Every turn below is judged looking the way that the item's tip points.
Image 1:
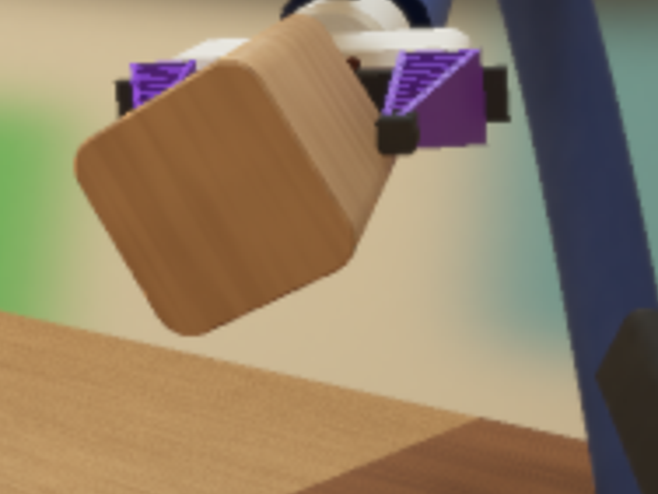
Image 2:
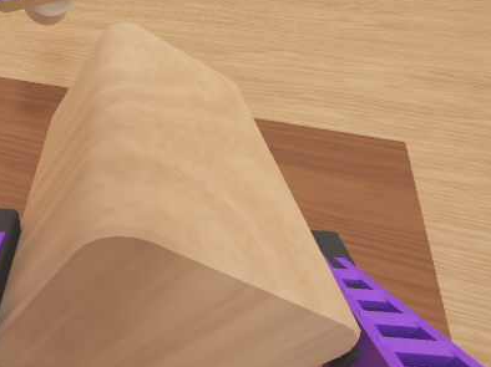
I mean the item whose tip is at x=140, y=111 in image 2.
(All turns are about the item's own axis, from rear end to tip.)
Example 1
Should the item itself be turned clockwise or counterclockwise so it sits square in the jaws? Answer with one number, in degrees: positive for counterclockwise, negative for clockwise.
+28
